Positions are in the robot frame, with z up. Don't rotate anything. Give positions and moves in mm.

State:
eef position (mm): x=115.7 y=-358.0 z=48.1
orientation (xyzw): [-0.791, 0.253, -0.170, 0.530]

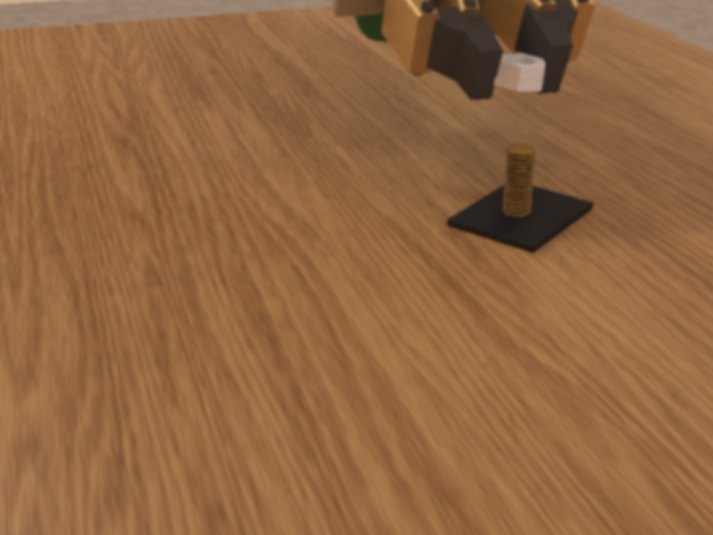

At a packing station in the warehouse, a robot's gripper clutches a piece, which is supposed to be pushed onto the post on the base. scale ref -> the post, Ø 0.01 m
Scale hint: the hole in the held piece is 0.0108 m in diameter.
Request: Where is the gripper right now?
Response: x=115.7 y=-358.0 z=48.1
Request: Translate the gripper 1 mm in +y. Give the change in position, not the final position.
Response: x=0.0 y=1.0 z=0.0
